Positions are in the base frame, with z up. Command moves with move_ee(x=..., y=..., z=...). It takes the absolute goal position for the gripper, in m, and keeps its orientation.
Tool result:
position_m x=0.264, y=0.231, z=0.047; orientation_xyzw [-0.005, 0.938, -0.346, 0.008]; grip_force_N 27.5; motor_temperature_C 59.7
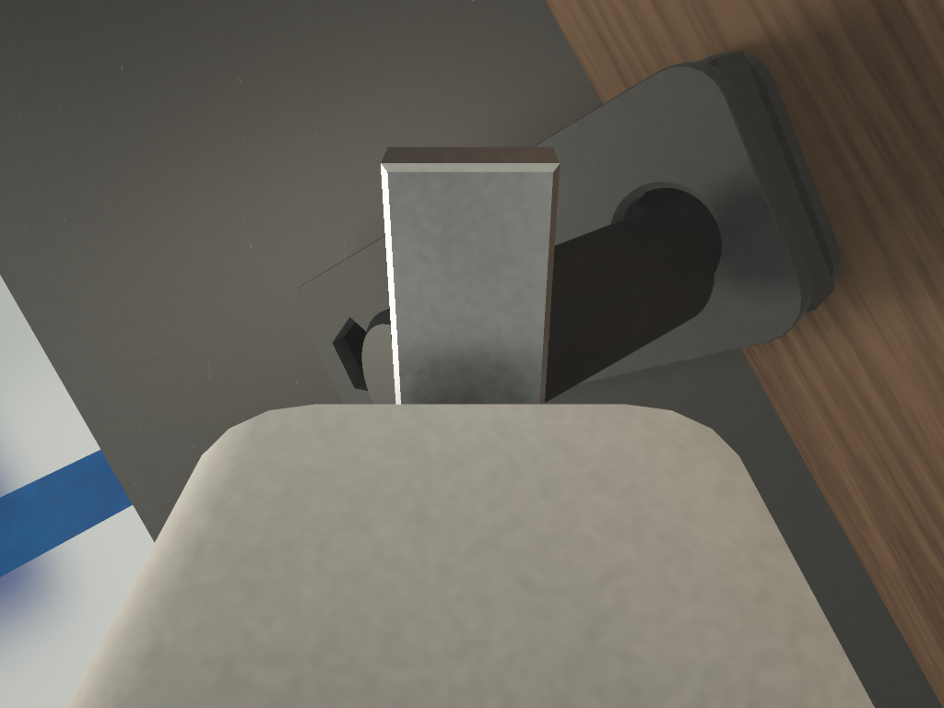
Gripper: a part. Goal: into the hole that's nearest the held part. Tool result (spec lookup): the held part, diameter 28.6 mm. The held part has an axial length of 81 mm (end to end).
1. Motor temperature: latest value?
59.7 C
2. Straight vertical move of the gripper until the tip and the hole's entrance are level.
move_ee(x=0.264, y=0.231, z=0.033)
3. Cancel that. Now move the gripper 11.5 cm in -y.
move_ee(x=0.264, y=0.116, z=0.047)
